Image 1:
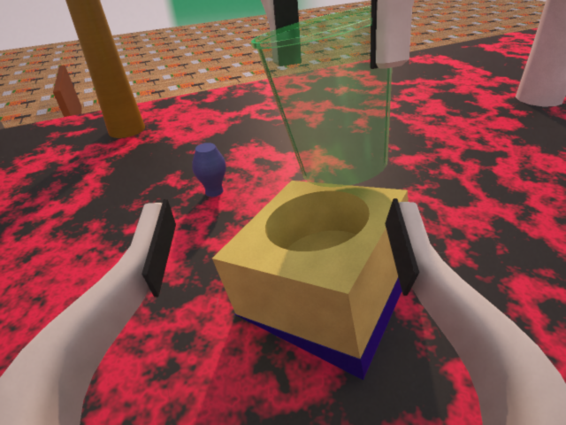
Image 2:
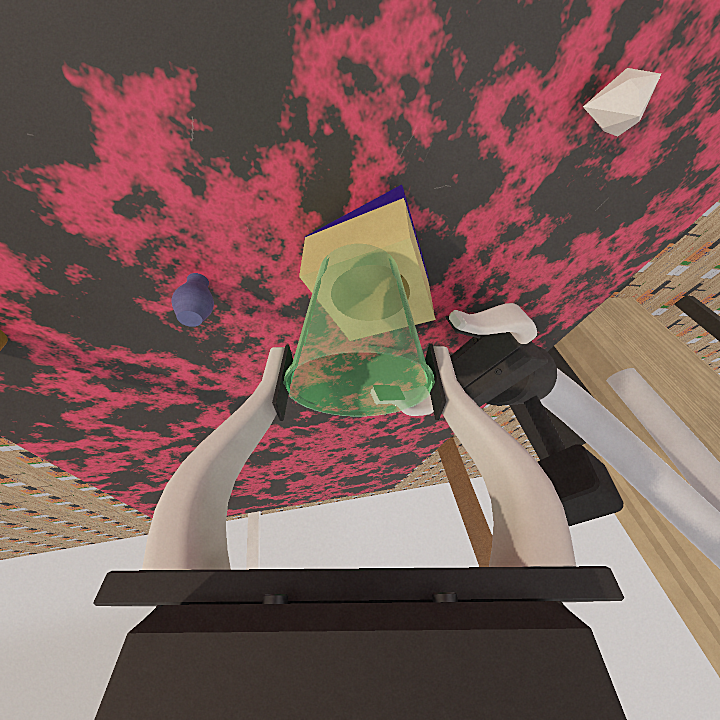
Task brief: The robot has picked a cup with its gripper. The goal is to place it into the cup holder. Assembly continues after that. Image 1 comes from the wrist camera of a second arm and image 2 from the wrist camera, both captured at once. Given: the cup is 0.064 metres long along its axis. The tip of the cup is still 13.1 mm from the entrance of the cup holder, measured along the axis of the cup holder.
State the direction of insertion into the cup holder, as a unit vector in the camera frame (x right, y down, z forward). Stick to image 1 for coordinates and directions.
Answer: [0.22, 0.83, 0.51]

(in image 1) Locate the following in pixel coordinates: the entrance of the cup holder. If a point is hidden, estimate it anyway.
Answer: [315, 217]

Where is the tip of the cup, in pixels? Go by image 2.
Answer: [358, 277]

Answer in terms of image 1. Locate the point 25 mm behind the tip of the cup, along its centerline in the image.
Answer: [336, 116]

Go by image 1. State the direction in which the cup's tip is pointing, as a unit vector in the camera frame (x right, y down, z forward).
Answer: [0.22, 0.83, 0.51]

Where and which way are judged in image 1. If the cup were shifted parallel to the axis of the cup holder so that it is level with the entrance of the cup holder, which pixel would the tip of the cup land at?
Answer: [347, 188]

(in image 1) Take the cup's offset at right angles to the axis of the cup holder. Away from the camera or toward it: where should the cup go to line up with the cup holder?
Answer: Toward it

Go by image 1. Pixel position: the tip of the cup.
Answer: [343, 165]

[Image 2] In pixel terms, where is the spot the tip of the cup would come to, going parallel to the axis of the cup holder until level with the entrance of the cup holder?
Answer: [358, 261]

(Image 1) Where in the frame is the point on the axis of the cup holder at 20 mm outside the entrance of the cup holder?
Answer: [307, 180]

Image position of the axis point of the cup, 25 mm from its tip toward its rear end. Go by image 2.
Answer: [359, 315]

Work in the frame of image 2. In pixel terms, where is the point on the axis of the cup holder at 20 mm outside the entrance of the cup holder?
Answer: [371, 321]

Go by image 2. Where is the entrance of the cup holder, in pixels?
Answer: [370, 296]

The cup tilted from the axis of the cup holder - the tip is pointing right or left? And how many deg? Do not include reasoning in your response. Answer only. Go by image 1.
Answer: 0.0°
